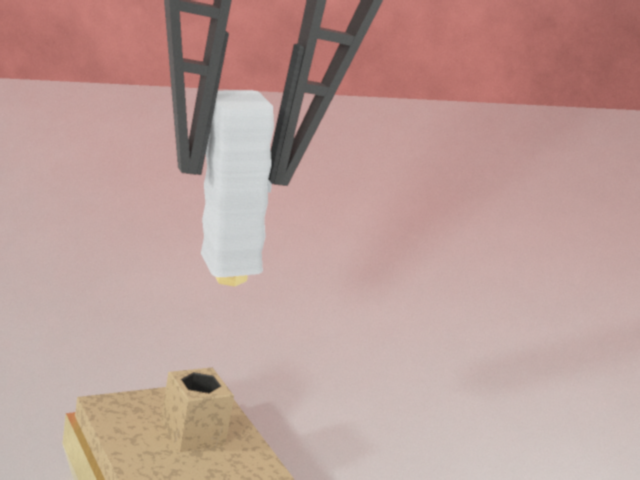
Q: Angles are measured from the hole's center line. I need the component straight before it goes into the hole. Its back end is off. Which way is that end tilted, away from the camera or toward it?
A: Toward the camera.
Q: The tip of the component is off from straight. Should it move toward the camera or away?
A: toward
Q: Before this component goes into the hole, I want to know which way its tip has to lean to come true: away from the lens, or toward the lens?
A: Toward the lens
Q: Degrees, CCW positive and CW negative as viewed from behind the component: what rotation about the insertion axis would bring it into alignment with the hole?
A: 8°
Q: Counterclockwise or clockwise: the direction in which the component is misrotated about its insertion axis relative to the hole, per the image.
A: clockwise
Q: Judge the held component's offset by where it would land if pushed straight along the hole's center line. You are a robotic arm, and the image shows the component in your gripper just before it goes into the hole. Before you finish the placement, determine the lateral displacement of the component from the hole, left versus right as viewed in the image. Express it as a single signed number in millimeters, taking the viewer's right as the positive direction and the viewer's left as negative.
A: +3.5 mm
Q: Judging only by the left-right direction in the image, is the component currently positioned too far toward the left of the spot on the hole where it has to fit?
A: No
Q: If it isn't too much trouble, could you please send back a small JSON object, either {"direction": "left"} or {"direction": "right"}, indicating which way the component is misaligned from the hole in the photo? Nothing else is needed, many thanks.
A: {"direction": "right"}
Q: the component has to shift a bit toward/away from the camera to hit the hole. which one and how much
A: toward, 12.6 mm
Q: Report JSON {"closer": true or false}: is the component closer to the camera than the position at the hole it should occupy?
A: {"closer": false}
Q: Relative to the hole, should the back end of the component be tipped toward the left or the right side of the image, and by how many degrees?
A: Toward the right side, 6 degrees
